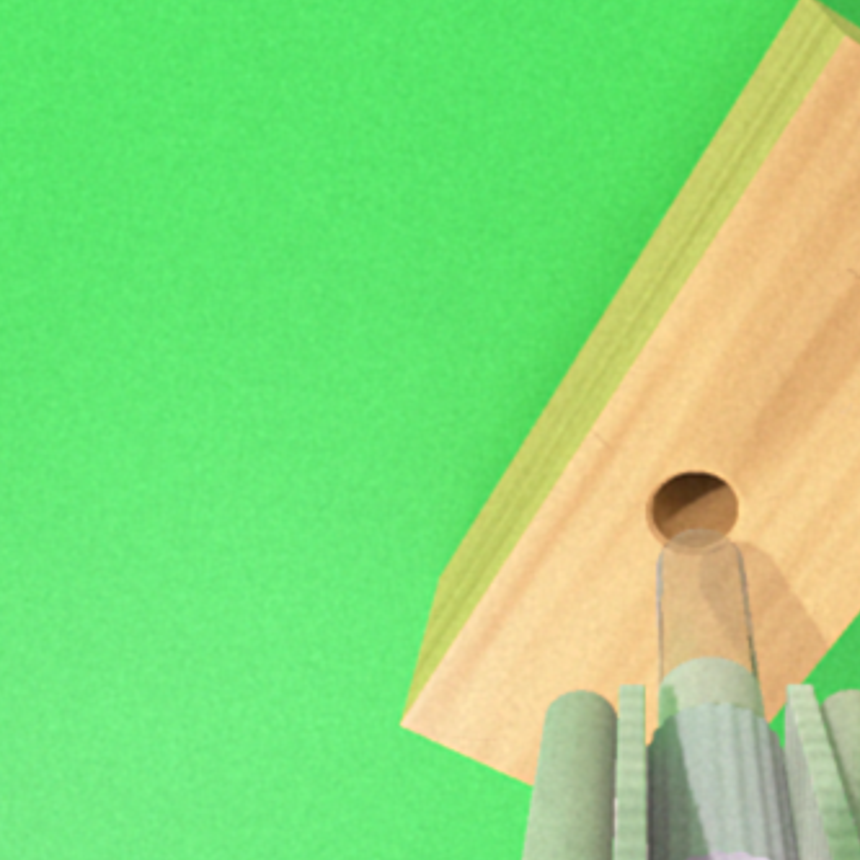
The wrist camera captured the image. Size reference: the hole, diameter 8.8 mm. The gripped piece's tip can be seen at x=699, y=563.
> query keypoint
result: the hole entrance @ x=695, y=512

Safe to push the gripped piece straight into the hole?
Yes. It's lined up and straight, so guide it straight in.
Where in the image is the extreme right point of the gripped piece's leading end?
x=739, y=560
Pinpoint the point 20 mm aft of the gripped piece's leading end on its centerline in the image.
x=709, y=695
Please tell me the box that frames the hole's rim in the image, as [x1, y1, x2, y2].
[651, 473, 739, 550]
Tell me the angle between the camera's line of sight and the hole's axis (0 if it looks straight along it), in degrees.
29
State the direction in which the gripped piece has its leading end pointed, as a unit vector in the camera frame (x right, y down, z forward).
[0.01, -0.44, 0.90]
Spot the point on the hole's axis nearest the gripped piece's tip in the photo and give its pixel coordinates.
x=699, y=562
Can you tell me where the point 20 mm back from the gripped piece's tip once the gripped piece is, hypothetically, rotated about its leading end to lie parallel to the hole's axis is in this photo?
x=710, y=695
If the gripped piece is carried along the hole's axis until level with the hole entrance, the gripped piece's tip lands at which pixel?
x=696, y=513
